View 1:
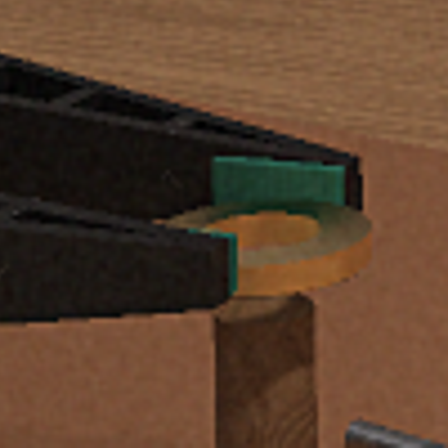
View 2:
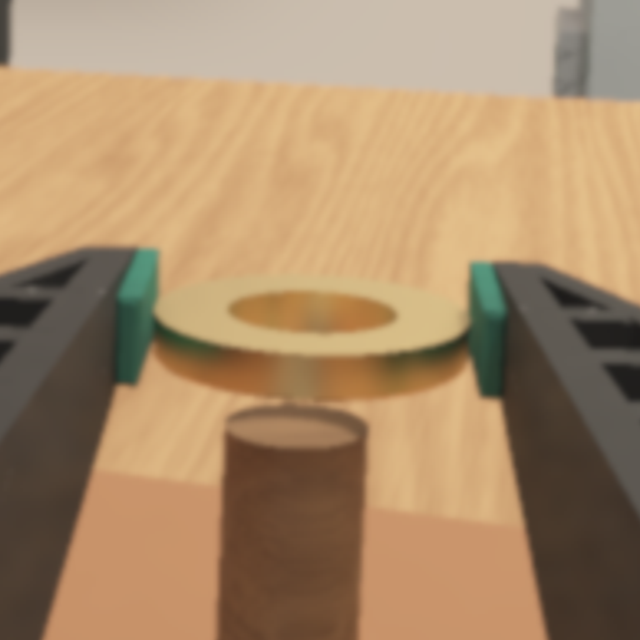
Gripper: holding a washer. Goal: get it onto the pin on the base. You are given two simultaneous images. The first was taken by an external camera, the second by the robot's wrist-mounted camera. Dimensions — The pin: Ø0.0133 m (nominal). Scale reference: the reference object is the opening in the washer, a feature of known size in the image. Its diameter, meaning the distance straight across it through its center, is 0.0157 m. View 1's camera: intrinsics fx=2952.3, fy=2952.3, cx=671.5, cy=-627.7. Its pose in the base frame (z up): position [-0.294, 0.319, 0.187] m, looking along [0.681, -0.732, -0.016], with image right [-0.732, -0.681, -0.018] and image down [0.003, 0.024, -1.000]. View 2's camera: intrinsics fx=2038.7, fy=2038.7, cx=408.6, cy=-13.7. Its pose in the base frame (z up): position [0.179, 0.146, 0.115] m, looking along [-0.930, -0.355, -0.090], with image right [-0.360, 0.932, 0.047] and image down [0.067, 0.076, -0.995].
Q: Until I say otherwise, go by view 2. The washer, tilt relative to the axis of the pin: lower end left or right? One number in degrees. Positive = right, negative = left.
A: 0
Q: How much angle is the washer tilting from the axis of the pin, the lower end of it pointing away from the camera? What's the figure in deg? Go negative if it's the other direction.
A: 0
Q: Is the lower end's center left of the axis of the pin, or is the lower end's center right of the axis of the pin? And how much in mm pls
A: right, 1 mm
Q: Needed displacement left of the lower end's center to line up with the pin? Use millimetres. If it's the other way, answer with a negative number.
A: +1
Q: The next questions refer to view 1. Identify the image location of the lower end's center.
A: x=262, y=262
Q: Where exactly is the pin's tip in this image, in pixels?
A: x=264, y=308
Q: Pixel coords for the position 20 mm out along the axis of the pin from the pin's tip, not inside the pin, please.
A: x=261, y=157
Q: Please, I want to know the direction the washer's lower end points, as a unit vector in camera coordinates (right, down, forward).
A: [0.02, 1.00, 0.02]
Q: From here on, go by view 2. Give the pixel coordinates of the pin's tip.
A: x=296, y=424
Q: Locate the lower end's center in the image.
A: x=310, y=356
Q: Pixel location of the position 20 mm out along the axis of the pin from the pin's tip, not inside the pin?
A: x=305, y=210
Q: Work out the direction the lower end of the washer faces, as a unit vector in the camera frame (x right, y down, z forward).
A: [-0.05, 0.99, 0.09]
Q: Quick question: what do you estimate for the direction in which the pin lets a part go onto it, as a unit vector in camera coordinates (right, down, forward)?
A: [-0.05, 0.99, 0.09]
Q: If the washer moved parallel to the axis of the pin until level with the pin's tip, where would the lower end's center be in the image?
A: x=307, y=423
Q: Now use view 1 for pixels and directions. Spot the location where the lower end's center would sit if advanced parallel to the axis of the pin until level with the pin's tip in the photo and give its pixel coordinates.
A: x=263, y=310
